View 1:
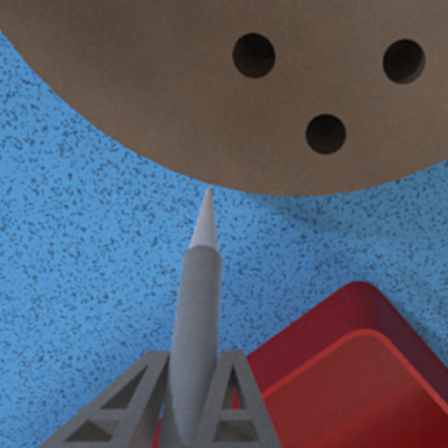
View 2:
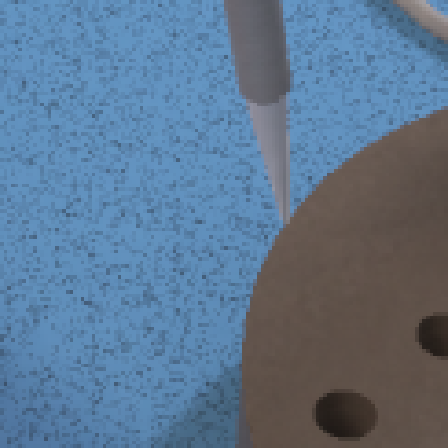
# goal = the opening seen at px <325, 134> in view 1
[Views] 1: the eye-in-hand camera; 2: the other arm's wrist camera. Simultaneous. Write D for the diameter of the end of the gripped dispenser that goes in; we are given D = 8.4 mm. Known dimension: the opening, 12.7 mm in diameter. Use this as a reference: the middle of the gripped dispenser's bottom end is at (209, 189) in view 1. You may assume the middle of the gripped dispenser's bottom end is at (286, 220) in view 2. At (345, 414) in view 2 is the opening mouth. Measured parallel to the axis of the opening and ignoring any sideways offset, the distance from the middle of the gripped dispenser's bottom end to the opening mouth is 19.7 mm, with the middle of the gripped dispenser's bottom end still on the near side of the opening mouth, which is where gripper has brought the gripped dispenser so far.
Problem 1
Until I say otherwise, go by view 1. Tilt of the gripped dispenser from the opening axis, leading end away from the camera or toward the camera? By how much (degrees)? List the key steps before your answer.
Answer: If it were straight, the gripped dispenser would be seen about 21° from end-on
It's seen about 29° from end-on
Its tail end leans 29 - 21 = 8° away from the camera, so its leading end points toward the camera
So: 8° toward
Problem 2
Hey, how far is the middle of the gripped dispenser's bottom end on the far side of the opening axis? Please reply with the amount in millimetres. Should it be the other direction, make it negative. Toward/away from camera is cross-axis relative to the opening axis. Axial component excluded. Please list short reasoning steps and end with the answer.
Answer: View 1: leading end at (209, 189), opening at (325, 134)
View 2: leading end at (286, 220), opening at (345, 414)
Let g be the gap along the axis, d the offset away from view 1's camera, and s the offset to the right in view 1
s ≈ -31.0 mm
In view 1 it looks 14.0 mm out along the axis: 0.25 g + 0.93 d + 0.26 s = 14.0
In view 2 it looks 36.8 mm out along the axis: 0.65 g + 0.02 d - 0.76 s = 36.8
Solving: g = 19.8 mm, d = 18.4 mm
So: 18.4
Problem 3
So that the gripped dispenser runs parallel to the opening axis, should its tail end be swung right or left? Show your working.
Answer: Leading end at (209, 189)
50 mm back along its center line: (199, 293)
If it were straight, that would be at (180, 261)
The difference has a component of 23.7 px right
At about 4.32 px/mm, that's 23.7 / 4.32 = 5.5 mm
Its tail end leans asin(5.5 / 50) = 6° that way, so its leading end points left
So: left
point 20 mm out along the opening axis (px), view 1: (326, 153)
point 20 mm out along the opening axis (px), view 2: (355, 345)
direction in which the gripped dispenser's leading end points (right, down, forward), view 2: [0.09, 0.57, 0.82]
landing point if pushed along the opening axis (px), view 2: (279, 289)
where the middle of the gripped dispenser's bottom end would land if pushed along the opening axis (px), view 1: (217, 169)
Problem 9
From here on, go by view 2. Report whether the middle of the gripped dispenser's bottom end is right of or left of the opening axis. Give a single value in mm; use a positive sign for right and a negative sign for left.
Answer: -16.2
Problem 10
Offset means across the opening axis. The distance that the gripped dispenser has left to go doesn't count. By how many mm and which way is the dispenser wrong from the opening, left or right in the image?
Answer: 16.2 mm left
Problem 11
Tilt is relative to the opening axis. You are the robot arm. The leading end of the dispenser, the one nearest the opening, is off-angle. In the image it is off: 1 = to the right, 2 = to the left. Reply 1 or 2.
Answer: 1
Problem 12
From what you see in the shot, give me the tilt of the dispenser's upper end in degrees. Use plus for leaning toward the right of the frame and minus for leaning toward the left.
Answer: -9°
